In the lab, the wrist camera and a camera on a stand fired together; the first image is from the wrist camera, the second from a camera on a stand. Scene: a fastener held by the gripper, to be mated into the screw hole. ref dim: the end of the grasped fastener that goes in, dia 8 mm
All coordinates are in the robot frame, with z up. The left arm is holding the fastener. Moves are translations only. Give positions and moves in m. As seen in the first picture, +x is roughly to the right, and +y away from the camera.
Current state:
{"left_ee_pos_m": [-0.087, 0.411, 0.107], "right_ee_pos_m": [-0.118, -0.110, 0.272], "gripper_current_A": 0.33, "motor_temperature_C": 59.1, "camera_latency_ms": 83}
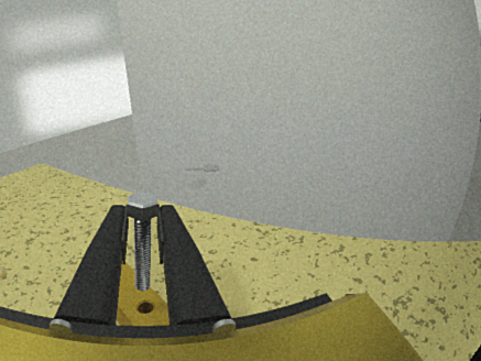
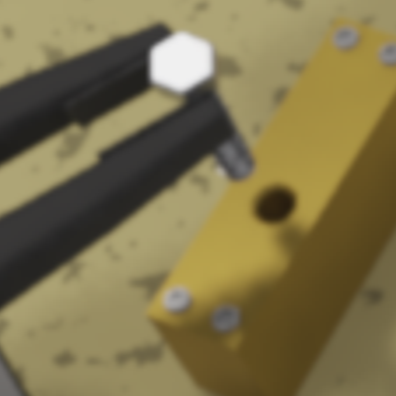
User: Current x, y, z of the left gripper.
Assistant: [-0.087, 0.411, 0.107]

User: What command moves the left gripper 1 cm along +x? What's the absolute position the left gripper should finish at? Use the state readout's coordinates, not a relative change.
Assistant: [-0.077, 0.411, 0.107]
